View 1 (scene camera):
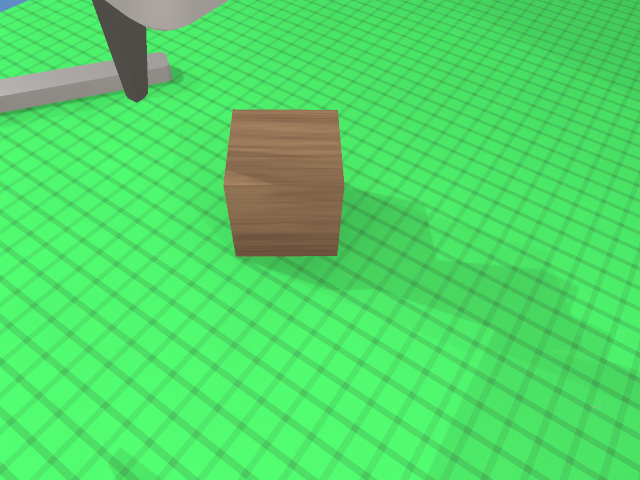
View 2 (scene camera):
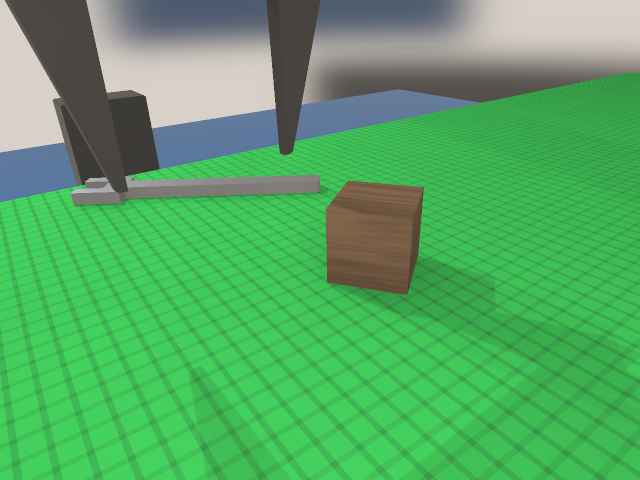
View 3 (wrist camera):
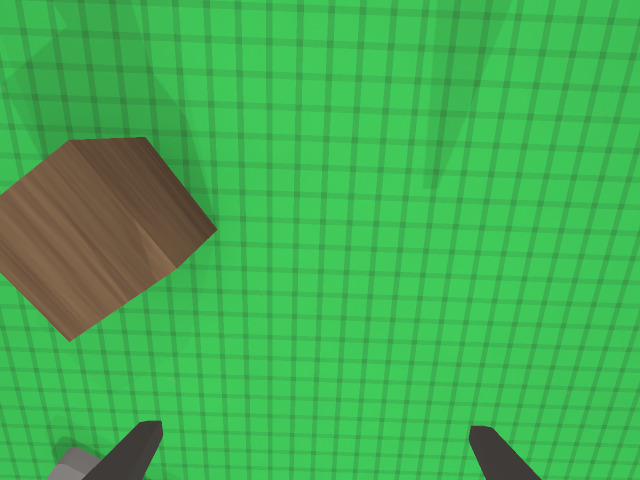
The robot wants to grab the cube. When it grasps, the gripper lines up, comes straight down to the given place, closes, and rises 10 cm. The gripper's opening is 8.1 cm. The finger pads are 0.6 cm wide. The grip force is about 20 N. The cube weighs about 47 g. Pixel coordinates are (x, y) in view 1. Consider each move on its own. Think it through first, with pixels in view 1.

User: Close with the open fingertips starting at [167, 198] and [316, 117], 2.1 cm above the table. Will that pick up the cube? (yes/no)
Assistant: Way in: clear.
The fingers overlap it by 2.2 cm from their tips.
They meet a corner or a slope.
That's too steep for friction to hold.
Answer: no

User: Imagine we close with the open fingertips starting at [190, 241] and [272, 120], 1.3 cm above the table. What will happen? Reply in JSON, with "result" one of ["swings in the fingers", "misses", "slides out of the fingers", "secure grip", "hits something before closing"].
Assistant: Way in: clear.
The fingers overlap it by 2.9 cm from their tips.
They meet a corner or a slope.
That's too steep for friction to hold.
Answer: {"result": "slides out of the fingers"}

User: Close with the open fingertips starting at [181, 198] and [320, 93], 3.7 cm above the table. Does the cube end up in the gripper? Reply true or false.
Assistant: Way in: clear.
The fingers overlap it by 0.5 cm from their tips.
They meet a corner or a slope.
That's too steep for friction to hold.
Answer: false

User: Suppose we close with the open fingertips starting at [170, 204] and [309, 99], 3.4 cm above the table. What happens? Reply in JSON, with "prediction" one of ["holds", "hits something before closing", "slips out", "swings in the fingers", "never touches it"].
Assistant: Way in: clear.
The fingers overlap it by 0.9 cm from their tips.
They meet a corner or a slope.
That's too steep for friction to hold.
Answer: {"prediction": "slips out"}

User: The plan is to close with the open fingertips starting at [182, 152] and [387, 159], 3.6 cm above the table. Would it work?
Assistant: Way in: clear.
The fingers overlap it by 0.7 cm from their tips.
Width at the pads: 4.2 cm
Once gripped, the pads press on it head-on.
Weight: about 47 g
Center of mass: [286, 184], 0.2 cm horizontally from the middle of where it's gripped
The pads can hold that.
Answer: Yes

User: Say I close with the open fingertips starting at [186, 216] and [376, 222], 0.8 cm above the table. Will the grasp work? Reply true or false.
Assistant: Way in: clear.
The fingers overlap it by 3.5 cm from their tips.
Width at the pads: 4.2 cm
Once gripped, the pads press on it head-on.
Weight: about 47 g
Center of mass: [286, 184], 0.8 cm horizontally from the middle of where it's gripped
The pads can hold that.
Answer: true

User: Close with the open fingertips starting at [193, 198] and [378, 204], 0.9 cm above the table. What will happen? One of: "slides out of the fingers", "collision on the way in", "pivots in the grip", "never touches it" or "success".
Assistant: Way in: clear.
The fingers overlap it by 3.4 cm from their tips.
Width at the pads: 4.2 cm
Once gripped, the pads press on it head-on.
Weight: about 47 g
Center of mass: [286, 184], 0.3 cm horizontally from the middle of where it's gripped
The pads can hold that.
Answer: success
